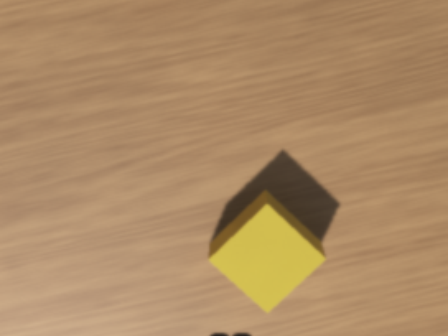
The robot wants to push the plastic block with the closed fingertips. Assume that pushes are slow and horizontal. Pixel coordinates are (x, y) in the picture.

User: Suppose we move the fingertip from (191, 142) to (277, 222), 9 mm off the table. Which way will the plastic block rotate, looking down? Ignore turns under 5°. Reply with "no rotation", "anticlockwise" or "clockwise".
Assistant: clockwise
